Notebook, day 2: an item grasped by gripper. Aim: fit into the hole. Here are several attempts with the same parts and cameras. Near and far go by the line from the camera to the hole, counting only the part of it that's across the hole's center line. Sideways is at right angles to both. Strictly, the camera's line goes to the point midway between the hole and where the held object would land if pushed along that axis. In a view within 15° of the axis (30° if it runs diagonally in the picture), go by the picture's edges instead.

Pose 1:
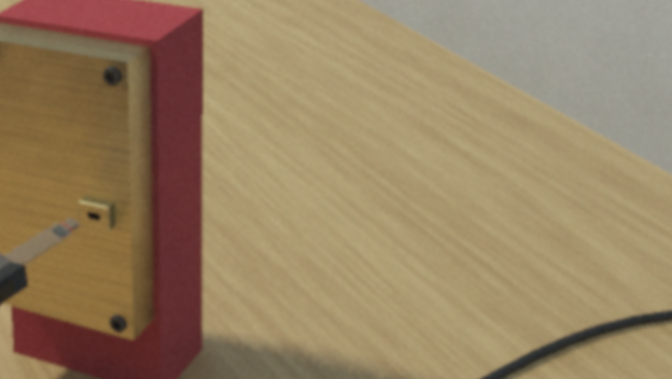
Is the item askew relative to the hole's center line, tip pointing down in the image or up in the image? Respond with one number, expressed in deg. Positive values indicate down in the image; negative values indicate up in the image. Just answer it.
5
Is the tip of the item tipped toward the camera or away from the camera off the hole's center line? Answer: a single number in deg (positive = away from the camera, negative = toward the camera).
-3
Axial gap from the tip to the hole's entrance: 8 mm

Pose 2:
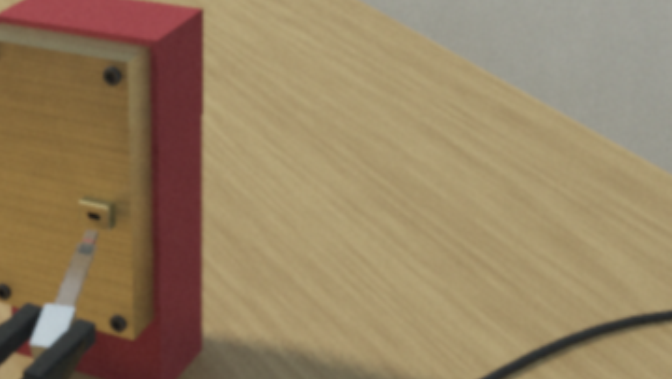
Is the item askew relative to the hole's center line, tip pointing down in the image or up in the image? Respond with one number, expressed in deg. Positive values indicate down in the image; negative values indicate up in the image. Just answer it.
-20
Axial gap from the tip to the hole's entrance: 3 mm

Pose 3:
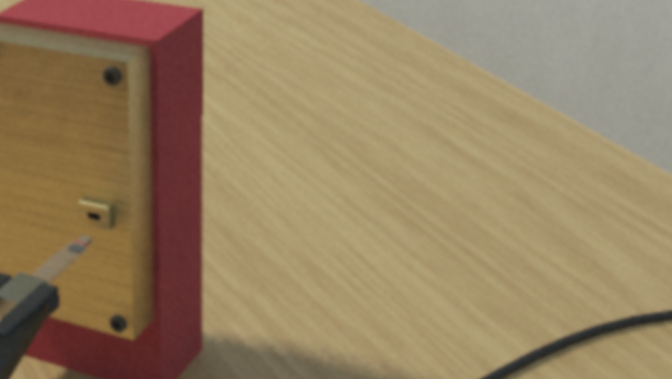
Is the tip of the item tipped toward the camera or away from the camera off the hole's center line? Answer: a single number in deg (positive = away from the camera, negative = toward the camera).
3
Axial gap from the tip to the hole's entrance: 3 mm

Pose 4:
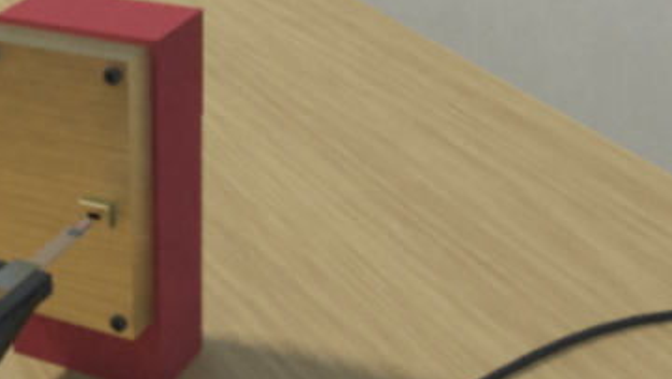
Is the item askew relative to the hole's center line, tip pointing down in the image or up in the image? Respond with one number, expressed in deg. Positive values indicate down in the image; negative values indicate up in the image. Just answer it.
0
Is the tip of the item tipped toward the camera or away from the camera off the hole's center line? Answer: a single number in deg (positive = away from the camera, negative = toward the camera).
0
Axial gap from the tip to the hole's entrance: 5 mm

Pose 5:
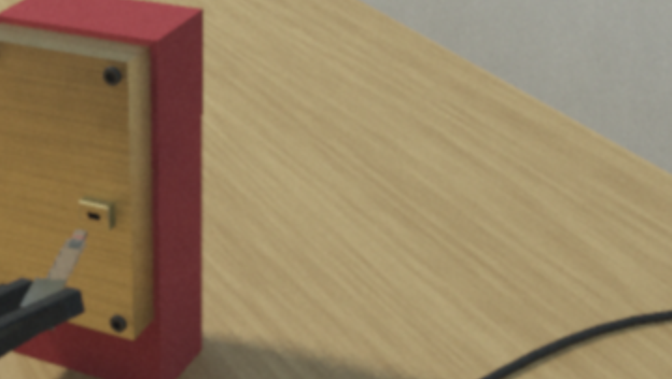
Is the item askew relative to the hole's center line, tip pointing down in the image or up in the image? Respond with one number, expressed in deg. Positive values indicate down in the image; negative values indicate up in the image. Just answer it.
-11
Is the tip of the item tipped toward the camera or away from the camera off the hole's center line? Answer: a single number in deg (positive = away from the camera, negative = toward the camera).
11
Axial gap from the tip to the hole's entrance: 12 mm

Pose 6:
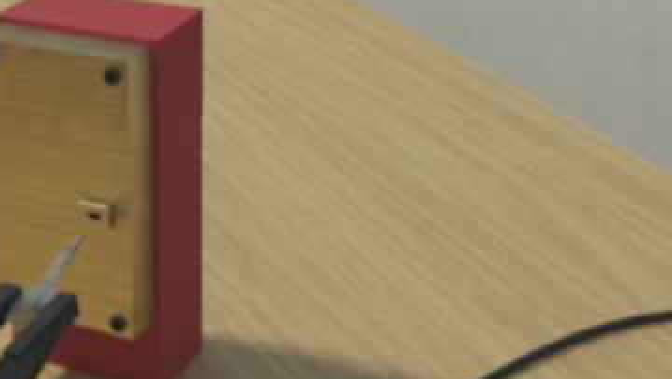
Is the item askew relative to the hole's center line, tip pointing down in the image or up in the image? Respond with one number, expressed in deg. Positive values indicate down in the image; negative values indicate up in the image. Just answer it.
-9
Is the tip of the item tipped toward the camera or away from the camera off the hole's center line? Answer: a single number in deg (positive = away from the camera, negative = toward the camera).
10
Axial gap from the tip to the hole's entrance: 11 mm

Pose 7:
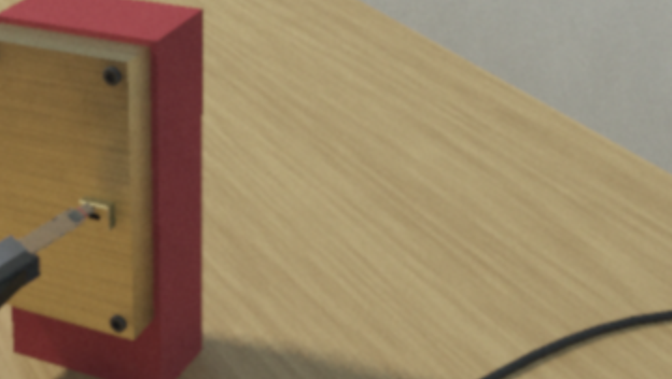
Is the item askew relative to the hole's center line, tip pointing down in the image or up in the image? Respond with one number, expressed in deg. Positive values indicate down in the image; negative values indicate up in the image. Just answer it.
5
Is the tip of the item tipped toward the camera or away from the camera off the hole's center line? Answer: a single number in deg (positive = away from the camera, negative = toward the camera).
-6
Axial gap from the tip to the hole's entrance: 0 mm

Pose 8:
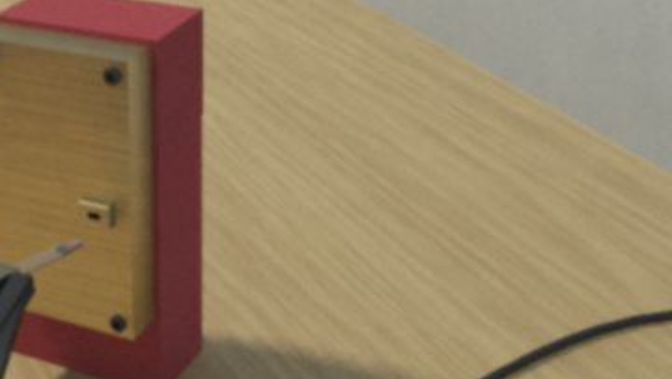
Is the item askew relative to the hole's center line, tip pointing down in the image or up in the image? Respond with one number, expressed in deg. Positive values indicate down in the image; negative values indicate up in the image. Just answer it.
10
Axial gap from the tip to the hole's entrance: 11 mm
